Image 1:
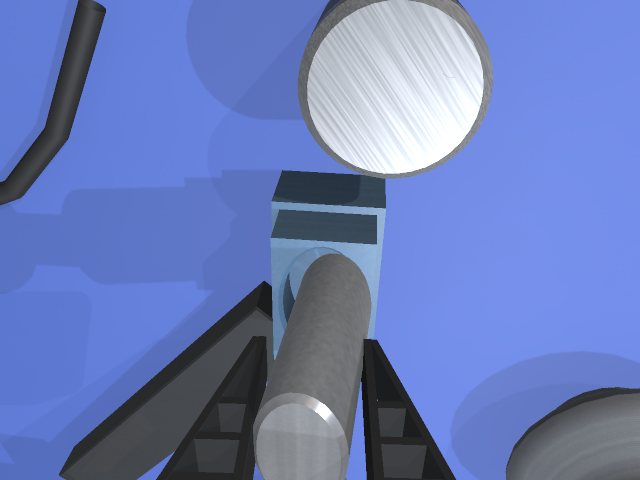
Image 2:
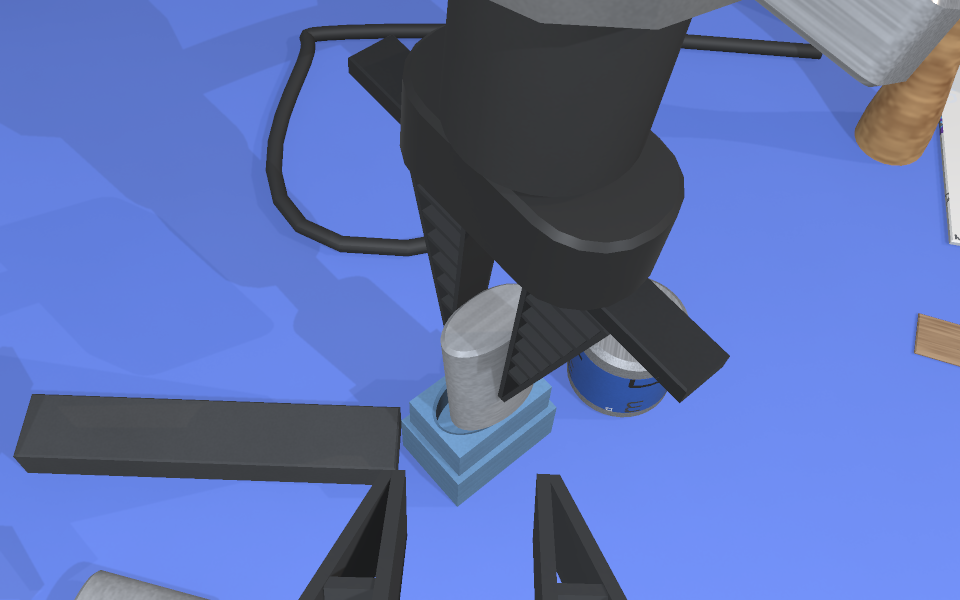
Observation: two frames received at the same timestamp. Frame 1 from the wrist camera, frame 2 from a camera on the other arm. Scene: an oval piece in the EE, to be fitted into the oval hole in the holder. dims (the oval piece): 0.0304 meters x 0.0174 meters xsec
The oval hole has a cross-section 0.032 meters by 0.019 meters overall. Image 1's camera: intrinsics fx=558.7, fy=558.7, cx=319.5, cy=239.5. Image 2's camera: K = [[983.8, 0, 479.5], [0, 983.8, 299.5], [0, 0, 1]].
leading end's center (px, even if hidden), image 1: (335, 303)
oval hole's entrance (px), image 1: (321, 306)
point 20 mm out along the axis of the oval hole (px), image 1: (313, 365)
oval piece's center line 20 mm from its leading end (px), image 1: (320, 364)
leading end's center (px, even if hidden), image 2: (492, 396)
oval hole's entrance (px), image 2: (481, 394)
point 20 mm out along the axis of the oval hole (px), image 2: (483, 362)
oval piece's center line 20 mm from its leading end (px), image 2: (490, 362)
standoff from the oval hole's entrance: 0.9 mm
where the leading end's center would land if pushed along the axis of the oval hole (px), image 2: (492, 398)
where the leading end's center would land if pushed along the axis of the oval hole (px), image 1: (335, 301)
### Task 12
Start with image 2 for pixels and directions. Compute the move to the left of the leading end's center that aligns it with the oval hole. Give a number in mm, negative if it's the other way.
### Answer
3.6
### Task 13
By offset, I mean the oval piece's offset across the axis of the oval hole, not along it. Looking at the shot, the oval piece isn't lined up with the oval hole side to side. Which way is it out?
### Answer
Right
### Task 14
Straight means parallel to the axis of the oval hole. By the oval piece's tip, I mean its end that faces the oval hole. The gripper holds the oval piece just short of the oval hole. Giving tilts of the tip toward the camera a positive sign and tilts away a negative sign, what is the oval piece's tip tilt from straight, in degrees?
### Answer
+2°
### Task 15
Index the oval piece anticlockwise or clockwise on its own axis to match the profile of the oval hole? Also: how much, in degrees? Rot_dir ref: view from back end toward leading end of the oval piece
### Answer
0°
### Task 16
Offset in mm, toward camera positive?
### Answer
1.0 mm
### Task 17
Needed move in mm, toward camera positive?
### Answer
-1.0 mm
